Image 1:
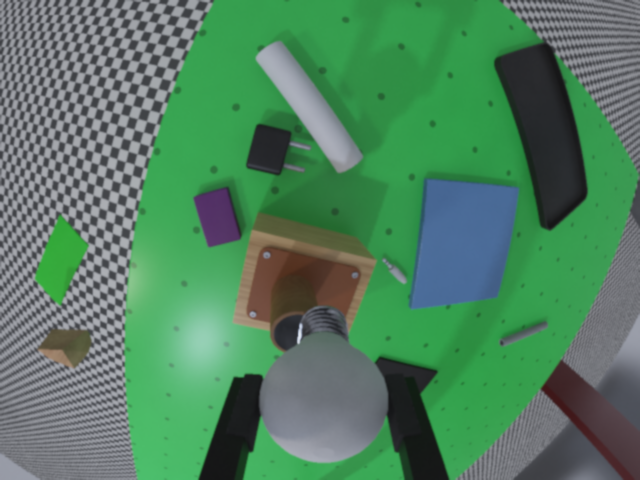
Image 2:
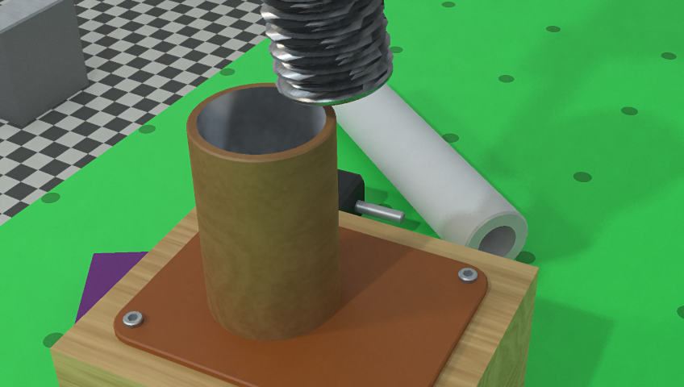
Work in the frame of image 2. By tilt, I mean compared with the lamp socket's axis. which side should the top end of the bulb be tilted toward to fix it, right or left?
right
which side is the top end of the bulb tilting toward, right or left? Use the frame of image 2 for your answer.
left
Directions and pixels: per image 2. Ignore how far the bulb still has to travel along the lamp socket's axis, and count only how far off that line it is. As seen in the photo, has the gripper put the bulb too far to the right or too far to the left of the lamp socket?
It has put it too far to the right.
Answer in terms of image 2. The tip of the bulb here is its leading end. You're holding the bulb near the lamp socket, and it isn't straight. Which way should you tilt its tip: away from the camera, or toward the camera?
away
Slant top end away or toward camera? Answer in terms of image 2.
toward
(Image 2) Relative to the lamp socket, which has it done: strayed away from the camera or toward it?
away
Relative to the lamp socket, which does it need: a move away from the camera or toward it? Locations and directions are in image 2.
toward
